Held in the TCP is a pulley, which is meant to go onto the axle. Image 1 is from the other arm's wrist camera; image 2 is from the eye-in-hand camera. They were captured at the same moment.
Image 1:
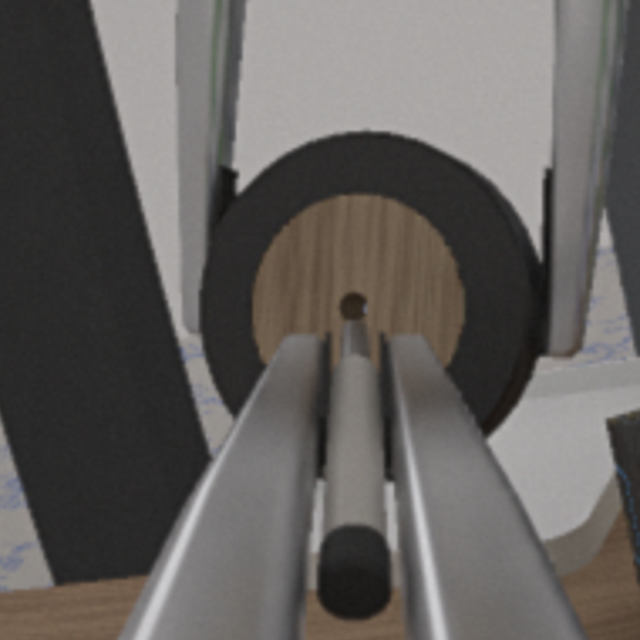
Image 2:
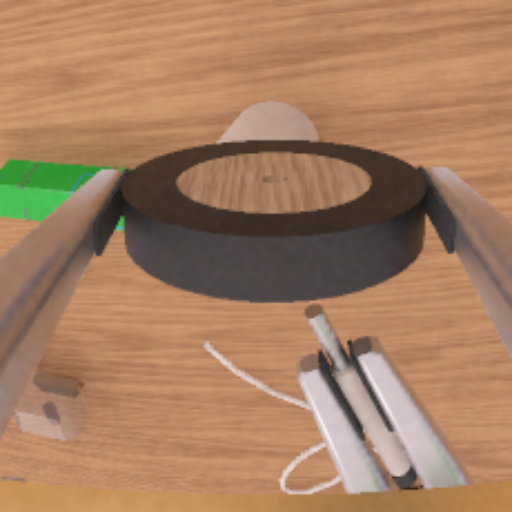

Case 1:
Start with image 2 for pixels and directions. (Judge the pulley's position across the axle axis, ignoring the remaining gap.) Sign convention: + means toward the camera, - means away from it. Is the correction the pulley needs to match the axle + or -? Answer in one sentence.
The correction is +.

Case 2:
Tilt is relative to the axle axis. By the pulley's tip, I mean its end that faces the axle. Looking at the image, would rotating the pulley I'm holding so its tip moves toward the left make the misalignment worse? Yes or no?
Yes

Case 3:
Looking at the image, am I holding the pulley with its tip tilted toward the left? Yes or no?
Yes

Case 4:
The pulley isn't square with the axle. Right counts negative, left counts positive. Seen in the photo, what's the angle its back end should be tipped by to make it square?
25°

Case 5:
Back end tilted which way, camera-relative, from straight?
Away from the camera.

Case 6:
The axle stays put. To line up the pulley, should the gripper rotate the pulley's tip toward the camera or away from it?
Rotate the tip 12° away from the camera.

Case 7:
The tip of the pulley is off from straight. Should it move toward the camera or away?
away
